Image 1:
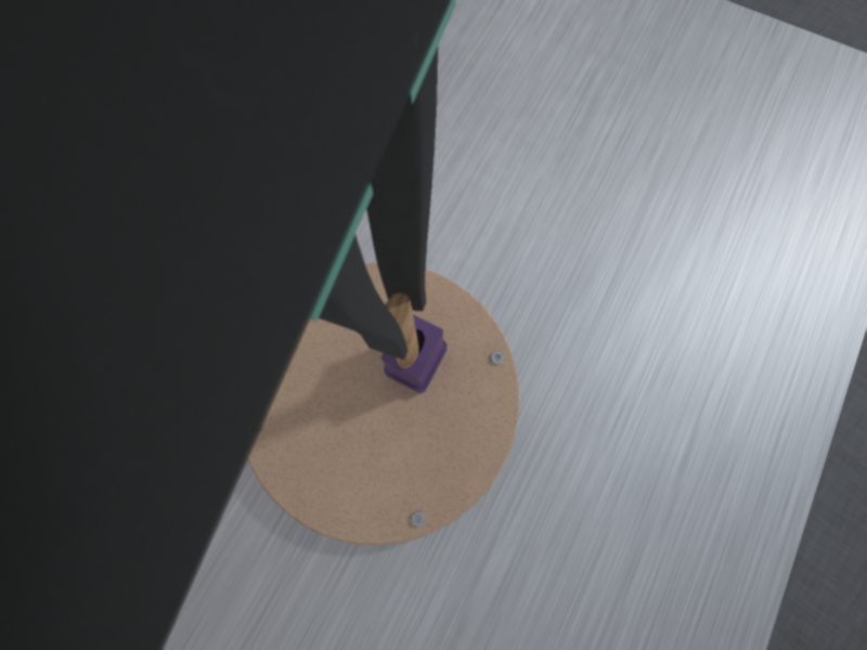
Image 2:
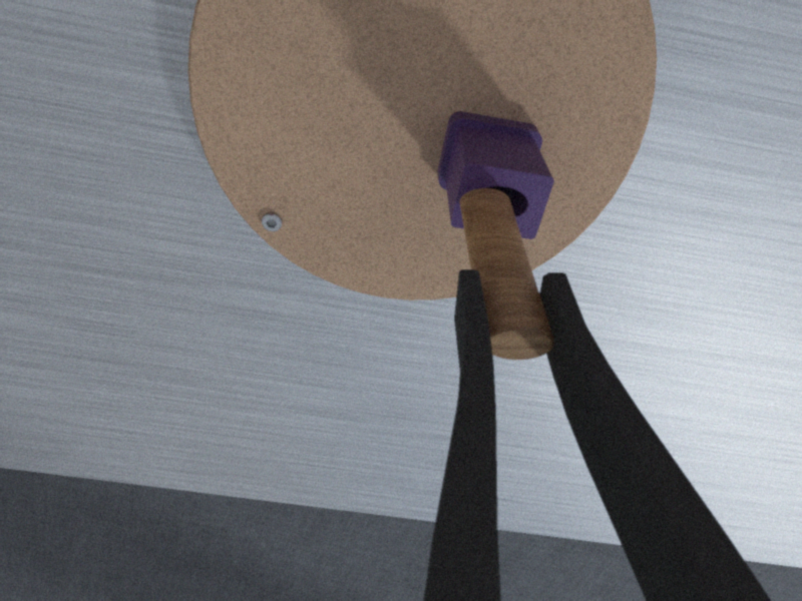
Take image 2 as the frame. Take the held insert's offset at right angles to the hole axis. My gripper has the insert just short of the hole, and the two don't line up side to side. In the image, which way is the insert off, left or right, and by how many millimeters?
Left, 3.9 mm
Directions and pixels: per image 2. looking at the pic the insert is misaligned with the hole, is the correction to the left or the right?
to the right
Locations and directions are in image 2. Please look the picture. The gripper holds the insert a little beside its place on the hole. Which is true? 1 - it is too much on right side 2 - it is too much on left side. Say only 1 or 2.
2
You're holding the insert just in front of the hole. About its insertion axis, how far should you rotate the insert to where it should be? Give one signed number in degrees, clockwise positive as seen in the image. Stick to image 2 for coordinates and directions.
+8°
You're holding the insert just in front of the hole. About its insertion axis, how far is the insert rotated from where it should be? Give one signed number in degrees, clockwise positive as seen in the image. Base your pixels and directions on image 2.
-8°
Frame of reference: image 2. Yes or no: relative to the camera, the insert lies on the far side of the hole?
No
